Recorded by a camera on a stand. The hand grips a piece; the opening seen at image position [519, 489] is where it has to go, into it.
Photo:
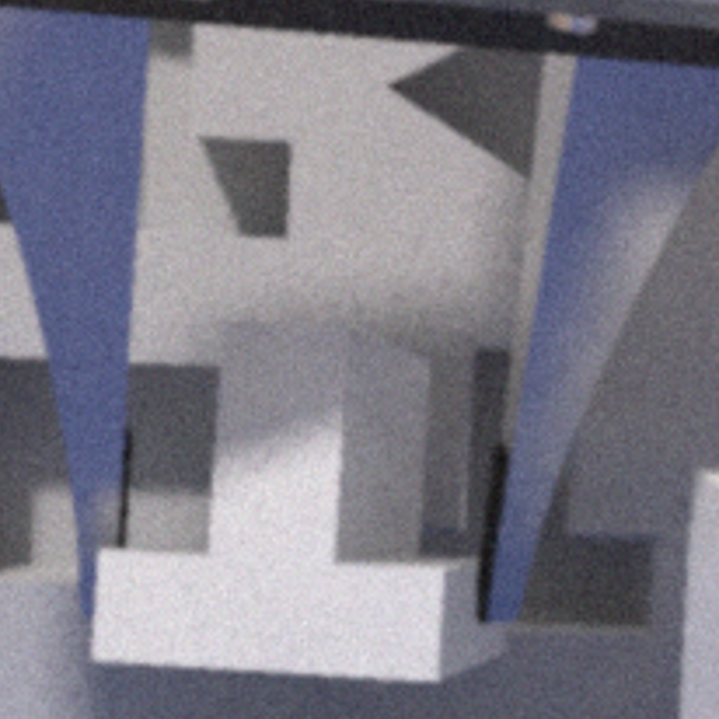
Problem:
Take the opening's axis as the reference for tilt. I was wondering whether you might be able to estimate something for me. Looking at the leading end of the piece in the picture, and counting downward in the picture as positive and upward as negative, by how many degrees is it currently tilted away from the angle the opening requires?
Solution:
+7°
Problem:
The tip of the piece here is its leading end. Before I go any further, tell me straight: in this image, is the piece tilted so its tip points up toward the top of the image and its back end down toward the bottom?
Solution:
No
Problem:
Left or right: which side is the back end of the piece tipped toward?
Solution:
Left
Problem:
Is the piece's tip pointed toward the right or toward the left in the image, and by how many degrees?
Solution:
Toward the right, 11°
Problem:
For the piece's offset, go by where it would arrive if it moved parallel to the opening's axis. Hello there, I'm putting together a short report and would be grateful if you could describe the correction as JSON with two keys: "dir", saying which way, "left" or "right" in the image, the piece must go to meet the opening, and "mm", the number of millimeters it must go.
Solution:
{"dir": "right", "mm": 19}
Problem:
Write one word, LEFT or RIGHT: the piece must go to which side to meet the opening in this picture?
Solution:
RIGHT
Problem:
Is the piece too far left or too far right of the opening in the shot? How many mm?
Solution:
Left, 19 mm
